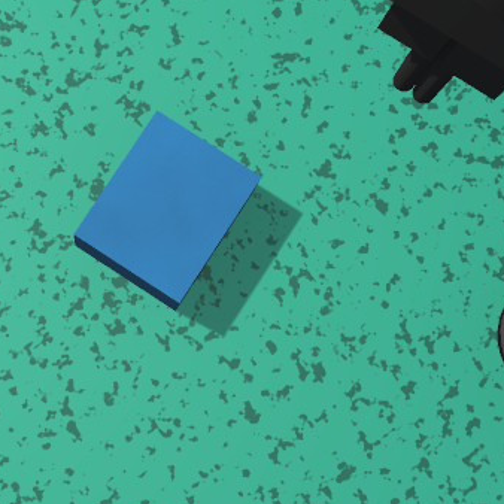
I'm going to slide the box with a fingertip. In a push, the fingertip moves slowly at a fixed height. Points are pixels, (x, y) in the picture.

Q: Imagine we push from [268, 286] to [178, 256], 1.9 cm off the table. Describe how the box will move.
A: It slides, and turns clockwise by about 15° (seen from above).
